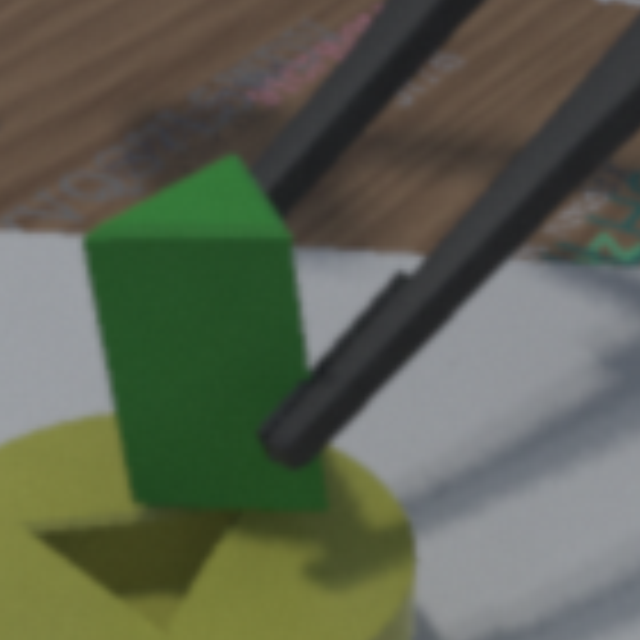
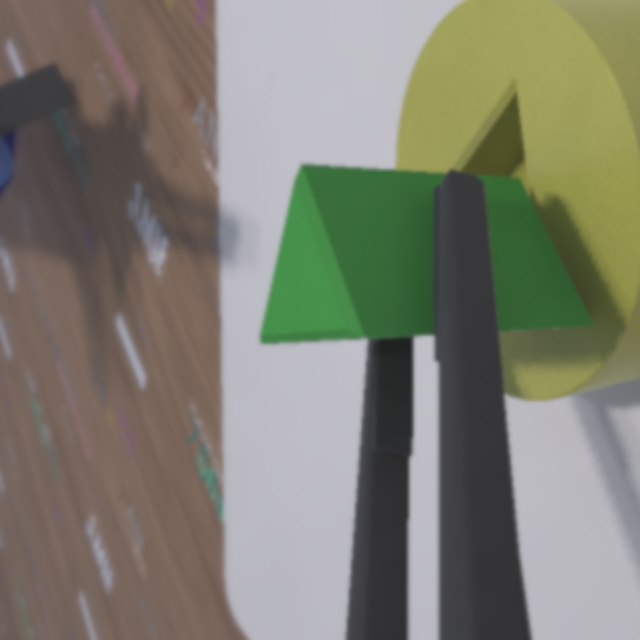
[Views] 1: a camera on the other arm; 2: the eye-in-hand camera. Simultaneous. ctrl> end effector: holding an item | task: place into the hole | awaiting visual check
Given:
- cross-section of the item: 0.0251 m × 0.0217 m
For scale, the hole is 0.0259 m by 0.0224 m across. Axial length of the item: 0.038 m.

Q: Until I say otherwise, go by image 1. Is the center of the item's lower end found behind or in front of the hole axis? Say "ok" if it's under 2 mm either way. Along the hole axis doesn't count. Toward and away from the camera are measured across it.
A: Behind
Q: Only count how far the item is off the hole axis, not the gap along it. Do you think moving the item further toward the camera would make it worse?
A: No
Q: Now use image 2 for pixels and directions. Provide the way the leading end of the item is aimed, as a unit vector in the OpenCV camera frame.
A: [0.80, 0.03, 0.60]
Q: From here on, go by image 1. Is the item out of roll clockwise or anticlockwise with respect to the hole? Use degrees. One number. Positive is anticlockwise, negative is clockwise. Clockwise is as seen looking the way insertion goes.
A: +33.8
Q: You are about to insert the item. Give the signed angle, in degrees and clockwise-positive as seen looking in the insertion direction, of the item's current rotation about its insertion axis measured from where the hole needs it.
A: -33.8°
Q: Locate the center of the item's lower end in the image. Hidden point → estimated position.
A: (246, 483)
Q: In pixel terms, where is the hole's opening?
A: (143, 550)
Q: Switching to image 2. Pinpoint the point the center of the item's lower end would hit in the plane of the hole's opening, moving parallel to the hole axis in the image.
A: (543, 276)
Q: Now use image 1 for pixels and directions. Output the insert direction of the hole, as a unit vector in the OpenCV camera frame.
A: [0.01, 0.77, 0.64]
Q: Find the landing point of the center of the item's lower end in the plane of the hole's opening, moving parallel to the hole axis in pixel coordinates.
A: (246, 496)
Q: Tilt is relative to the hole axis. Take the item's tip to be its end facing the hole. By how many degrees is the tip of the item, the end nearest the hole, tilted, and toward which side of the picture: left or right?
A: 8.1° to the right
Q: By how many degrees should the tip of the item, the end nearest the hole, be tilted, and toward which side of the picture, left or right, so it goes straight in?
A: 8.1° to the left
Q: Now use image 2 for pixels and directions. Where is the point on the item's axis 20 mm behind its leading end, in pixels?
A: (418, 279)
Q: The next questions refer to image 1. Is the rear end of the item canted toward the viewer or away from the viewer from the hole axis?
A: Away
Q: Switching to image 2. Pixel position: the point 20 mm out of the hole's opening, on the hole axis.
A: (378, 196)
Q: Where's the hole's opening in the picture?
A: (494, 183)
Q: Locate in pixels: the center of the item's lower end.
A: (532, 278)
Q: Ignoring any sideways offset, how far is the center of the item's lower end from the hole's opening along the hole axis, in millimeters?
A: 1.9 mm
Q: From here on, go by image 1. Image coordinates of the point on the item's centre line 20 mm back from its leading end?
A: (223, 339)
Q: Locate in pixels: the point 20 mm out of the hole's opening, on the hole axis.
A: (140, 408)
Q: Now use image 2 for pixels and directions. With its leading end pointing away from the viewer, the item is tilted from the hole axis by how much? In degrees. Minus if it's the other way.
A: +5.0
